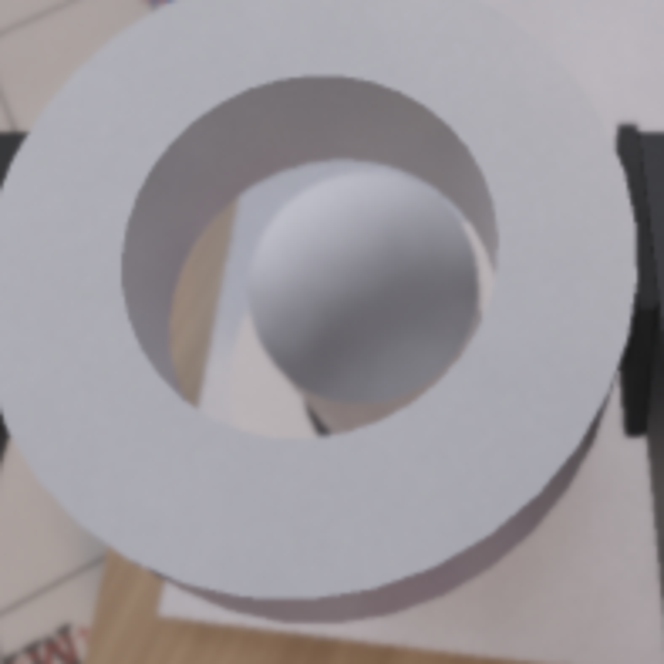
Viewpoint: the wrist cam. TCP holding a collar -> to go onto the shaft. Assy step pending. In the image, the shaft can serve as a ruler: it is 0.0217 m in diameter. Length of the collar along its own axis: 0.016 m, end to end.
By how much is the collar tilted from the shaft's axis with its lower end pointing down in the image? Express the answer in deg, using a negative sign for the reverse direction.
5
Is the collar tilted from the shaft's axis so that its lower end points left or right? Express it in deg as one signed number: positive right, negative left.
0
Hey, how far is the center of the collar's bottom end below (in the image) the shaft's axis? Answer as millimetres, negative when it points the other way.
8
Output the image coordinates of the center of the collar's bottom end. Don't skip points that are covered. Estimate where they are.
x=334, y=313
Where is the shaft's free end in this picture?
x=363, y=284
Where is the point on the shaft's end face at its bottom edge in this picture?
x=358, y=403
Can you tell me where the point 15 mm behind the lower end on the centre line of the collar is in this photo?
x=312, y=248
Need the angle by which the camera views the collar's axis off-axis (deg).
17 deg
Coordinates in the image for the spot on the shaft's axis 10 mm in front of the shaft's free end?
x=353, y=258
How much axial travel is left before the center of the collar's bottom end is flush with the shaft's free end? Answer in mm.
Unclear from nearly end-on: roughly 13 to 28 mm. A side view would help.
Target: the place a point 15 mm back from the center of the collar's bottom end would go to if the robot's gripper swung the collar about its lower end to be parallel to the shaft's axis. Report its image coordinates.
x=310, y=267
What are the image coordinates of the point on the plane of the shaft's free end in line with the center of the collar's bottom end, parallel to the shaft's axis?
x=363, y=368
